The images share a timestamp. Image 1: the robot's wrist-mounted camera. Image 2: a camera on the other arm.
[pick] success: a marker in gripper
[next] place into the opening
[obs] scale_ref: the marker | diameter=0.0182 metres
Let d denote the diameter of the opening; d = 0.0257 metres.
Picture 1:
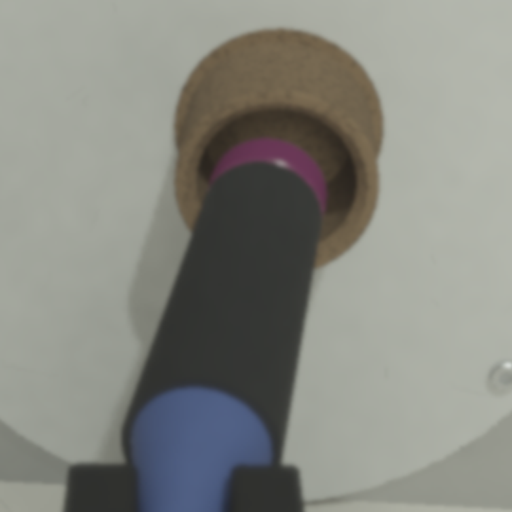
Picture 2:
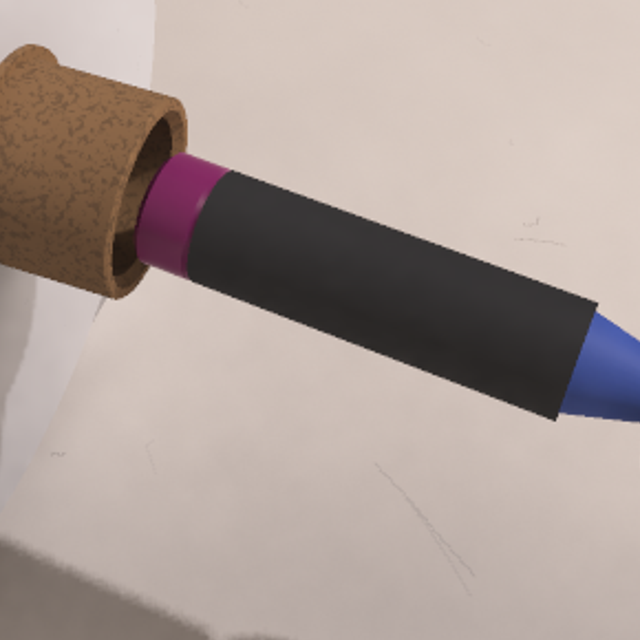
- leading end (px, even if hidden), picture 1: [268, 189]
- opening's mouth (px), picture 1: [276, 187]
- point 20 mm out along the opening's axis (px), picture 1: [274, 246]
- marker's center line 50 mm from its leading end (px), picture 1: [223, 362]
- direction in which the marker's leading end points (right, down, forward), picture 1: [0.16, -0.40, 0.90]
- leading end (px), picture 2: [158, 205]
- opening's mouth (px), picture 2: [149, 199]
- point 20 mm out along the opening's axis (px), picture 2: [271, 236]
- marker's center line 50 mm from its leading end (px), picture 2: [463, 319]
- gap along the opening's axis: 2 mm
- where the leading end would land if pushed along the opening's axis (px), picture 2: [146, 202]
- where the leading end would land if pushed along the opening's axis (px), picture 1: [269, 184]
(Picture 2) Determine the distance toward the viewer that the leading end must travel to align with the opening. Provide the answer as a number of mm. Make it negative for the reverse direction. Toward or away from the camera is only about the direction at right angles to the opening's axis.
-1
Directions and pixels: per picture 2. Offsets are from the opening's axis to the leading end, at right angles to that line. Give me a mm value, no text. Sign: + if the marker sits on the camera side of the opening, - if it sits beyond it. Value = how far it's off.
1
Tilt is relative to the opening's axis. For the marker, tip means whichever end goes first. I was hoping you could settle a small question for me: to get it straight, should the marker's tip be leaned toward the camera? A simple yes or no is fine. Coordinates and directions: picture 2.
Yes
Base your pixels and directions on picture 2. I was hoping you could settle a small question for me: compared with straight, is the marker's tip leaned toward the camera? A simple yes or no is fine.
No
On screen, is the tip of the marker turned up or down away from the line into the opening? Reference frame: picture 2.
up
